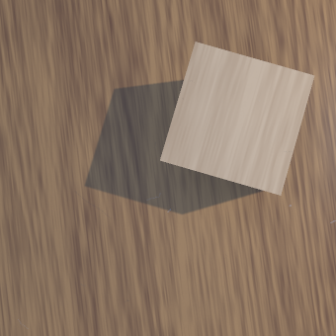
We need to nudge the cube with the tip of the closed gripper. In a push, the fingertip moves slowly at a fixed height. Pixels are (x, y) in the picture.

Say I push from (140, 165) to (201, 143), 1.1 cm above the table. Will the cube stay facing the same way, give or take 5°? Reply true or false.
false
